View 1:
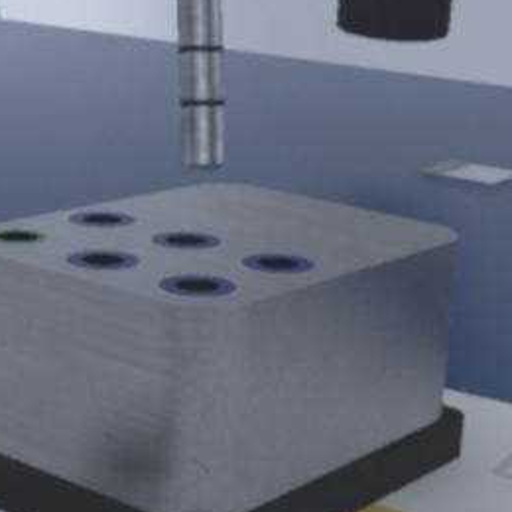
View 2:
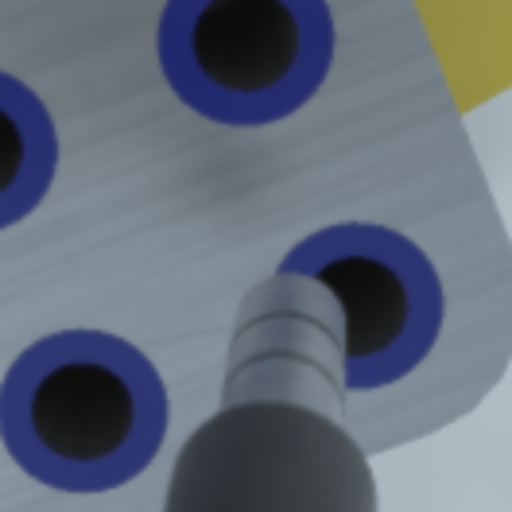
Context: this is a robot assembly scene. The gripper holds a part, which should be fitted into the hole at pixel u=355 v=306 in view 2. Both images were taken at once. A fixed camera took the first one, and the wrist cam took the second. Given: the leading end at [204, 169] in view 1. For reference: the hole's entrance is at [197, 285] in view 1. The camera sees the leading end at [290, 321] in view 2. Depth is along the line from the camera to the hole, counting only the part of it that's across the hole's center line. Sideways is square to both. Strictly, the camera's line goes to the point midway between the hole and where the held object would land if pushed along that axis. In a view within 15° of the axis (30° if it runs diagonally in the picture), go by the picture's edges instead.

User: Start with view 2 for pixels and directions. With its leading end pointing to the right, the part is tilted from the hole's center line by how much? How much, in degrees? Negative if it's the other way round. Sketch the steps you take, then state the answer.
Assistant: Leading end at [290, 321]
20 mm back along its center line: [279, 431]
If it were straight, that would be at [341, 436]
The difference has a component of 53.6 px to the left
At about 19.83 px/mm, that's 53.6 / 19.83 = 2.7 mm
Its tail end leans asin(2.7 / 20) = 8° that way, so its leading end points to the right
Answer: 8
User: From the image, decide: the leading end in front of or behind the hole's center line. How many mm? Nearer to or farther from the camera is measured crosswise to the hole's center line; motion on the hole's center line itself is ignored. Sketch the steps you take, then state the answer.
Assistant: View 2: leading end at [290, 321], hole at [355, 306]
View 1: leading end at [204, 169], hole at [197, 285]
Let g be the gap along the axis, d the offset away from view 2's camera, and s the offset to the right in view 2
s ≈ -3.9 mm
In view 2 it looks -0.9 mm out along the axis: 0.31 g + 0.95 d + 0.03 s = -0.9
In view 1 it looks 16.8 mm out along the axis: 0.96 g - 0.22 d - 0.16 s = 16.8
Solving: g = 15.5 mm, d = -5.9 mm
Answer: In front, 5.9 mm
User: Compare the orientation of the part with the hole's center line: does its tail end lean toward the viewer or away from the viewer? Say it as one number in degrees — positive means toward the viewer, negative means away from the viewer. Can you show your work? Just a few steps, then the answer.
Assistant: Leading end at [290, 321]
20 mm back along its center line: [279, 431]
If it were straight, that would be at [341, 436]
The difference has a component of 27.9 px toward the viewer
At about 19.09 px/mm, that's 27.9 / 19.09 = 1.5 mm
Its tail end leans asin(1.5 / 20) = 4° that way, so its leading end points away from the viewer
Answer: 4
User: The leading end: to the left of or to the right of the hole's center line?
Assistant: Left
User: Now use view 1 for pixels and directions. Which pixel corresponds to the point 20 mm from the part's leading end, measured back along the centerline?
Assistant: [200, 27]
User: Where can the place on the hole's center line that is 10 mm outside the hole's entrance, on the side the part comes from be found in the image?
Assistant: [199, 217]
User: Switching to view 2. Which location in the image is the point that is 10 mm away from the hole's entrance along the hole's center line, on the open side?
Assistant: [380, 353]
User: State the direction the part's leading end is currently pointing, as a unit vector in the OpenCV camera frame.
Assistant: [0.23, -0.14, 0.96]
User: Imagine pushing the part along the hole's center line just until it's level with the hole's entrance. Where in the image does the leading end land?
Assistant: [259, 252]
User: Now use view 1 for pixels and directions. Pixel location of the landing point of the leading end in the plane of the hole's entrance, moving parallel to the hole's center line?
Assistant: [200, 272]
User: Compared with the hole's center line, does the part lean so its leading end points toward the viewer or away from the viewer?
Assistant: Toward
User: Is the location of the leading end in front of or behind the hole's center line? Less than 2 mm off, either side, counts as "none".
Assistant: Behind
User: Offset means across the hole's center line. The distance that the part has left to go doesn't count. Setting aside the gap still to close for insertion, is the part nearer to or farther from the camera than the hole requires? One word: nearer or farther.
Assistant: farther
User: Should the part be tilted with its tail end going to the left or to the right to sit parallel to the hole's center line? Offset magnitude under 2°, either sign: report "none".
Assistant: Right
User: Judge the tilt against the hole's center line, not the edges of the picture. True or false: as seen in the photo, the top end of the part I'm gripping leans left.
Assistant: True
